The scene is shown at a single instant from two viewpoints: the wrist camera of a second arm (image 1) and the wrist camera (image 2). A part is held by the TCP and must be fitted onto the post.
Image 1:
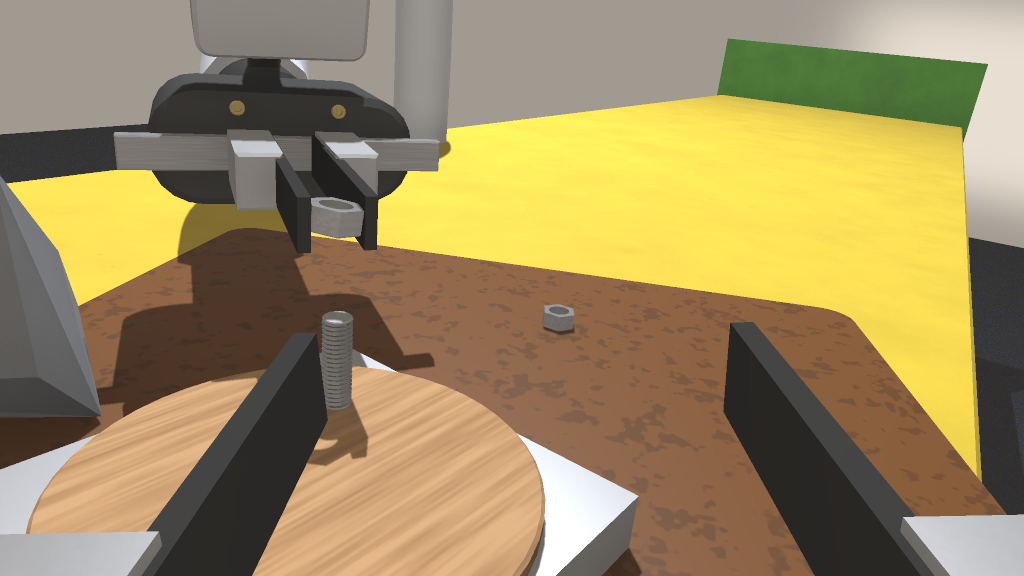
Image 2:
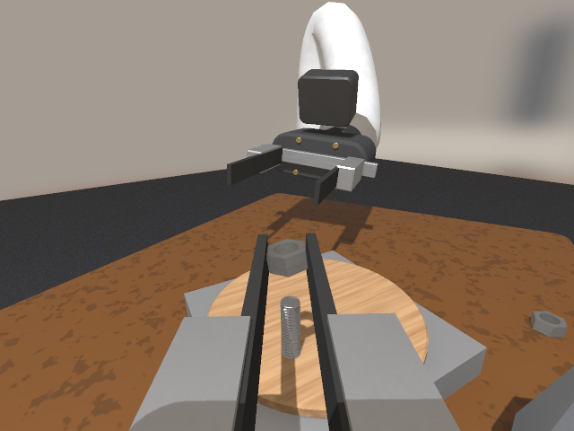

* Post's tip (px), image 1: (337, 316)
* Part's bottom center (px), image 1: (332, 230)
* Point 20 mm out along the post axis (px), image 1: (338, 242)
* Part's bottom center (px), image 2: (288, 266)
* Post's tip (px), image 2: (290, 301)
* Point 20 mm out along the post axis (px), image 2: (289, 255)
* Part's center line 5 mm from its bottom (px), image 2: (286, 252)
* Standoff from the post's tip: 20.5 mm
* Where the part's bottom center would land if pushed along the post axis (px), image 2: (290, 315)
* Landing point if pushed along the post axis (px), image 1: (332, 303)
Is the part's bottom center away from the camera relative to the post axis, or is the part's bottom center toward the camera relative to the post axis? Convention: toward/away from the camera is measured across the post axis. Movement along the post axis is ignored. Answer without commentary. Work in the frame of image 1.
Away
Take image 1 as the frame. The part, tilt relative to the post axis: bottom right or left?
Left
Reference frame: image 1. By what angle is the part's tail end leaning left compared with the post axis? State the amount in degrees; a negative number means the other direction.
-6.9
